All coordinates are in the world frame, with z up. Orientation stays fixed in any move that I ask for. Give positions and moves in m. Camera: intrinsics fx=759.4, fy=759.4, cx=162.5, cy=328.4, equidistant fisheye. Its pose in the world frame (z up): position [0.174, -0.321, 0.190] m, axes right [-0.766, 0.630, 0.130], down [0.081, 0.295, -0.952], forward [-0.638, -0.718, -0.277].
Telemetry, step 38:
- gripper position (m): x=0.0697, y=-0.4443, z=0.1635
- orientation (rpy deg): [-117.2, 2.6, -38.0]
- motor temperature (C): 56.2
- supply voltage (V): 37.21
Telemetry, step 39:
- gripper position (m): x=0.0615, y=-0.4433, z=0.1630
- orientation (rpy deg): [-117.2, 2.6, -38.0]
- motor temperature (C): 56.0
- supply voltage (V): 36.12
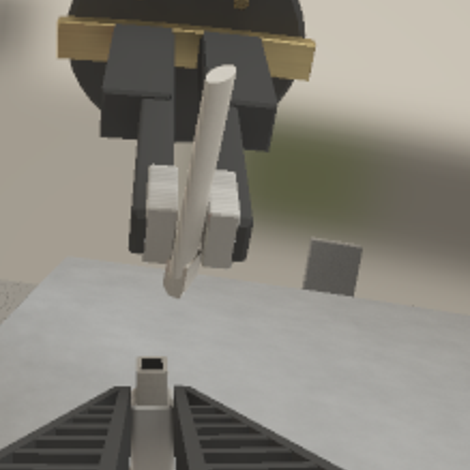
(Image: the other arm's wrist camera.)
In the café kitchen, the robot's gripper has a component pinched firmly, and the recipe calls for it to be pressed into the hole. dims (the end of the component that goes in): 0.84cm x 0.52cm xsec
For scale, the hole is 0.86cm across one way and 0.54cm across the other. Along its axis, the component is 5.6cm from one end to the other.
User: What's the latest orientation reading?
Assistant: [-117.2, 2.6, -38.0]
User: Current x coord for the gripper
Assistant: 0.0615
